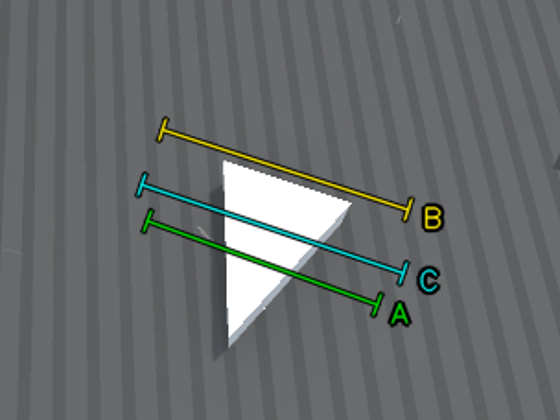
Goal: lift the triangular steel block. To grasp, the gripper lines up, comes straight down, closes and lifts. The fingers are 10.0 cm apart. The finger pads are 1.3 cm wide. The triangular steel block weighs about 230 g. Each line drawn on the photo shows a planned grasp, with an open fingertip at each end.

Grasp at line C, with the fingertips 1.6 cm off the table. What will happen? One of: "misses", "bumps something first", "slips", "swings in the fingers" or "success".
success
